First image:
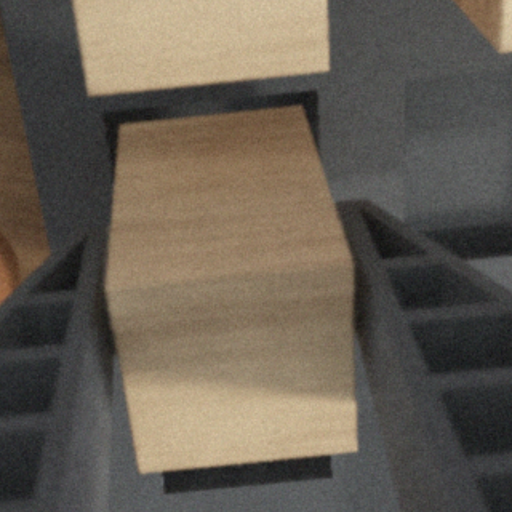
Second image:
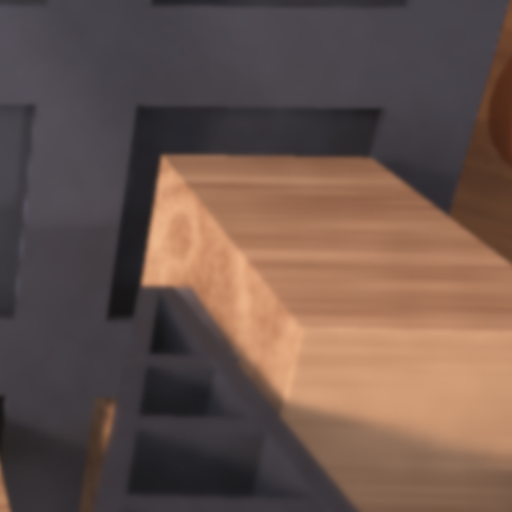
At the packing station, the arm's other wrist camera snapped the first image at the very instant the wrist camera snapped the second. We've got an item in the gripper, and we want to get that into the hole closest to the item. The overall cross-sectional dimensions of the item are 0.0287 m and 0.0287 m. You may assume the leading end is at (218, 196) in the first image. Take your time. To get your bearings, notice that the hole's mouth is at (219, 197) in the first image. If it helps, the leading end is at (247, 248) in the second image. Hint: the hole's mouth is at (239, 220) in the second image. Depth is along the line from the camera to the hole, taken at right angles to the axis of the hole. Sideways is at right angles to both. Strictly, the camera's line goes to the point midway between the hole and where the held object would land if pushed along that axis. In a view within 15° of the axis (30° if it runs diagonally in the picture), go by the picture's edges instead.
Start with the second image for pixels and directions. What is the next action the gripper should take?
It's lined up and straight, so push it straight in.
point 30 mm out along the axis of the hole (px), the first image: (229, 291)
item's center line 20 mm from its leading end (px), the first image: (225, 256)
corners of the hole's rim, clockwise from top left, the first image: (101, 112), (317, 89), (324, 274), (131, 294)
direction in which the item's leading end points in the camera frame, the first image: [-0.04, -0.54, 0.84]
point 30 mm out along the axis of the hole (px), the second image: (324, 318)
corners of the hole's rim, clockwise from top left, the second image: (136, 105), (387, 108), (333, 325), (105, 320)
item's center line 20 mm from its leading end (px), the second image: (302, 315)
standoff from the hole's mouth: 4.5 mm
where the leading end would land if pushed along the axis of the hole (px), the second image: (236, 235)
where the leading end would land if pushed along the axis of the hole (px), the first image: (217, 184)
